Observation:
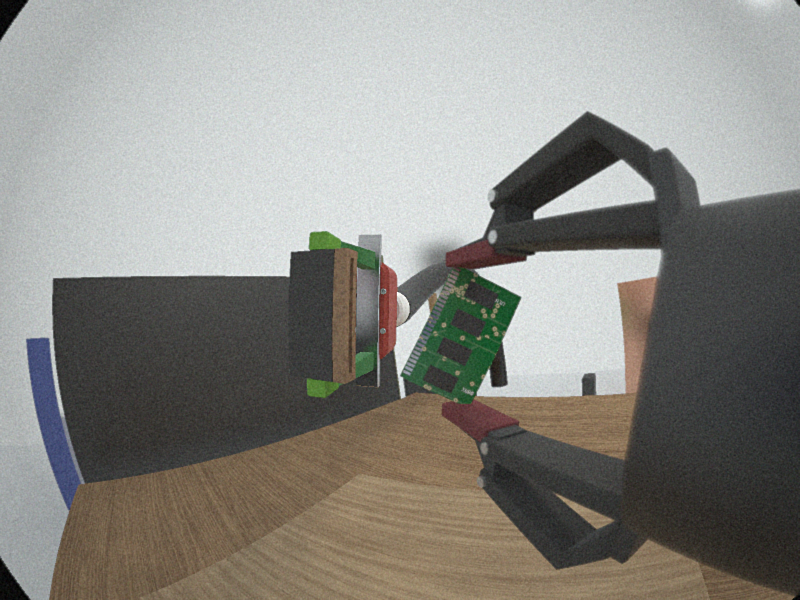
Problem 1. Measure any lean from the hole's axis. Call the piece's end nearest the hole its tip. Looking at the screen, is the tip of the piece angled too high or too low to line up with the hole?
Too high
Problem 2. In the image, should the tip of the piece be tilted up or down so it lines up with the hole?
down
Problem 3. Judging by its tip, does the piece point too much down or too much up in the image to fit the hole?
up
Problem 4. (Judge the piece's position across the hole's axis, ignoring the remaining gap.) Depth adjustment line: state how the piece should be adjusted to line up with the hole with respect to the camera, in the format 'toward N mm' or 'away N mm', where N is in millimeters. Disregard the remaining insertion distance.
away 4.6 mm
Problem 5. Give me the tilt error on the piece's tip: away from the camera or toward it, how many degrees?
Toward the camera, 13°
